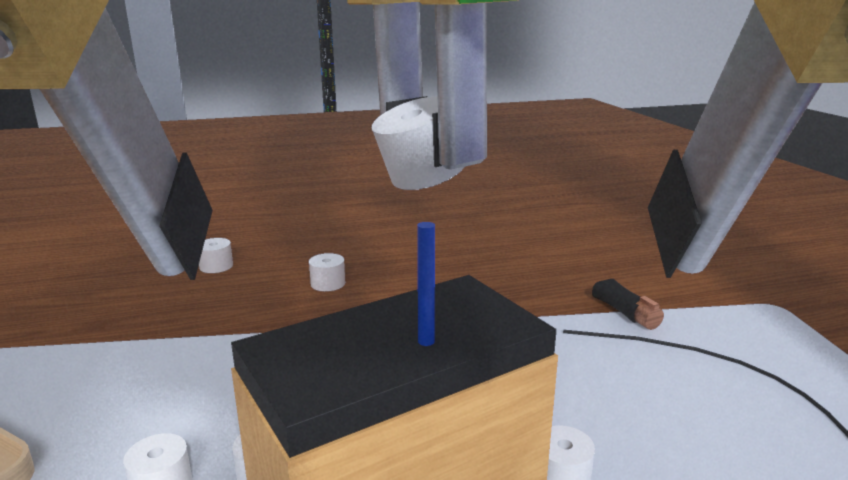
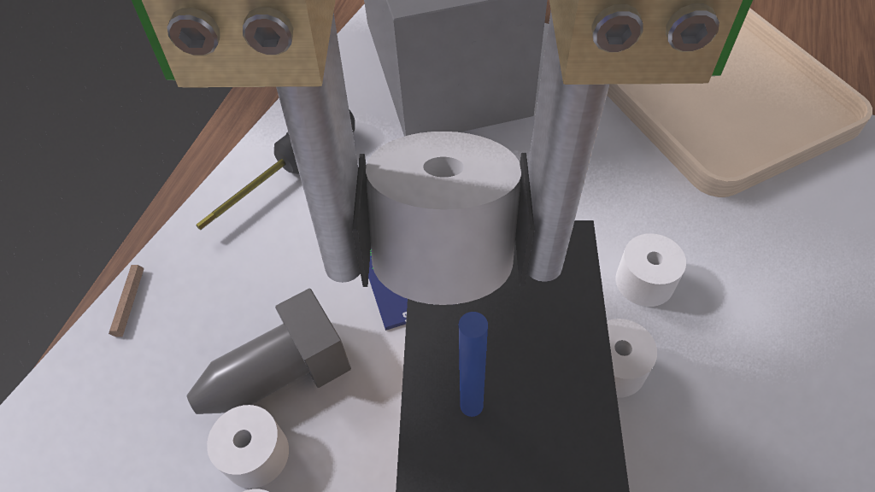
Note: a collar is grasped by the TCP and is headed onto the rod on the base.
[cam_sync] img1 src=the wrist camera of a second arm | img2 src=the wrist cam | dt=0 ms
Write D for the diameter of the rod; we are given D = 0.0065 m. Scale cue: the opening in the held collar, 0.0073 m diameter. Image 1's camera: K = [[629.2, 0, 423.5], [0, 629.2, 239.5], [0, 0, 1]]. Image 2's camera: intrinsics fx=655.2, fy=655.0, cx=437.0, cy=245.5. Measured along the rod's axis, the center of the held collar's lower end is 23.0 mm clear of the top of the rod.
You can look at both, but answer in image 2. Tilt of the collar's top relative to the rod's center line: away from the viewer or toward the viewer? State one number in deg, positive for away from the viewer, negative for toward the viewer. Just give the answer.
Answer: 19

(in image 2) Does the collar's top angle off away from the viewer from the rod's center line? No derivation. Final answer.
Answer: yes

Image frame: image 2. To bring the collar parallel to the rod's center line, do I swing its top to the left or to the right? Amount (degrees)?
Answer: left, 2°

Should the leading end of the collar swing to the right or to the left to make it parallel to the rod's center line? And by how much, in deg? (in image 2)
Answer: right, 2°

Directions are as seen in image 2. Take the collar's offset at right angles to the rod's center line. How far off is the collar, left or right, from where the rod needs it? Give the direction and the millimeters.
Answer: 6.2 mm left

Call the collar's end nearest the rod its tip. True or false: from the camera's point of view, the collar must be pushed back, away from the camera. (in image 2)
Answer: False
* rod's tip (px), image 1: (426, 224)
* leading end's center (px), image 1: (429, 169)
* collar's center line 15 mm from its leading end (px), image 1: (416, 130)
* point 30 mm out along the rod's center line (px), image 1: (426, 144)
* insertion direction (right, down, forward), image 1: [0.00, 0.93, 0.38]
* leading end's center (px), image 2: (442, 259)
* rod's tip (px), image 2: (473, 324)
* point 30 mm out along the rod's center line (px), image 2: (474, 249)
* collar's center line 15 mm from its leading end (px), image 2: (443, 194)
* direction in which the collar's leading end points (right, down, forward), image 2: [-0.01, 0.80, 0.60]
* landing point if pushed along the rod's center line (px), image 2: (445, 314)
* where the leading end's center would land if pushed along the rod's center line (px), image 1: (429, 231)
